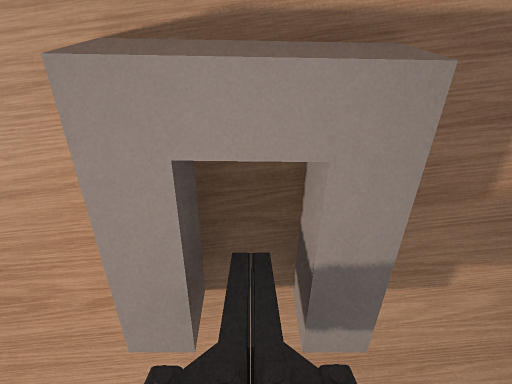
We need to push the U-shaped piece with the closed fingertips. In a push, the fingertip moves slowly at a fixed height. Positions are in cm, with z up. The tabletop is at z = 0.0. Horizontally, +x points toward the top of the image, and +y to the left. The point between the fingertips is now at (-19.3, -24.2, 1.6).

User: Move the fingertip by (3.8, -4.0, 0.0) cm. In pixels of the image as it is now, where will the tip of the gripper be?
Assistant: (373, 190)

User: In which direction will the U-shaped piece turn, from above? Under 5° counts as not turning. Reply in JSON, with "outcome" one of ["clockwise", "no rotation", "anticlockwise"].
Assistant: {"outcome": "anticlockwise"}

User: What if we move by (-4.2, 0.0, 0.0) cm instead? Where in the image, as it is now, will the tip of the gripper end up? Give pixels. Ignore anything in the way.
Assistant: (251, 343)

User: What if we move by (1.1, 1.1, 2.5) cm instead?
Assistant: (213, 310)

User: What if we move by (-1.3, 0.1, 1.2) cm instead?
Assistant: (248, 325)
